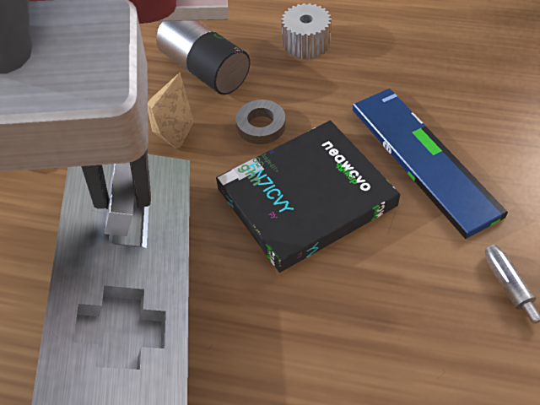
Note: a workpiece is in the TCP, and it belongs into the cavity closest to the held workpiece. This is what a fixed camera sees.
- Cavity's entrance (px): x=129, y=216
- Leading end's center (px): x=118, y=210
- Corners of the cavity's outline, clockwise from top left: x=117, y=190, x=145, y=194, x=142, y=244, x=112, y=241
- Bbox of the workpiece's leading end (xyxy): [104, 186, 131, 236]
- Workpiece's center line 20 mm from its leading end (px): x=122, y=192
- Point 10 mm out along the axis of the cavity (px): x=132, y=206
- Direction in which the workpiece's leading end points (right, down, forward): [-0.31, 0.48, 0.82]
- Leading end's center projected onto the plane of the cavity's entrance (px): x=117, y=216
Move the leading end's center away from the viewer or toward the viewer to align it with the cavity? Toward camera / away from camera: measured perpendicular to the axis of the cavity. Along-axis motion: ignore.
Away
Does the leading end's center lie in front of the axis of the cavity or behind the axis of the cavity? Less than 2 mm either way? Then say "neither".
neither
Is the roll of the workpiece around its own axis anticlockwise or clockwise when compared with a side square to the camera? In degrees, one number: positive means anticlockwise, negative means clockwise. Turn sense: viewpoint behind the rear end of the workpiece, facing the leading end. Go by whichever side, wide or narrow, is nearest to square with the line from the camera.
6.9
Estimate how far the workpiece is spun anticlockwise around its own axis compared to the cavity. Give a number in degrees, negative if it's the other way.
0.0
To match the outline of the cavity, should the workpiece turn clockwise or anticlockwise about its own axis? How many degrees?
0.0°
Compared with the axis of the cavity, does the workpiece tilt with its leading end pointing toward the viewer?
No
